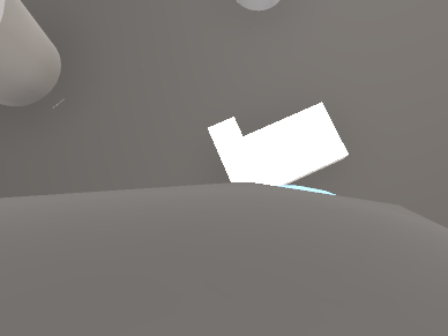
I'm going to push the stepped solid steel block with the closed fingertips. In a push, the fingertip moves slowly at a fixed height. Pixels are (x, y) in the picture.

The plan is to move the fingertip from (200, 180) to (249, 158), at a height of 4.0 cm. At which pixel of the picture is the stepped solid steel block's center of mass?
(267, 156)

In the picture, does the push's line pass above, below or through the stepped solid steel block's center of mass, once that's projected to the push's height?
Through it

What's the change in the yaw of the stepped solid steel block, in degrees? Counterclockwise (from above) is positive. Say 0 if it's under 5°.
0
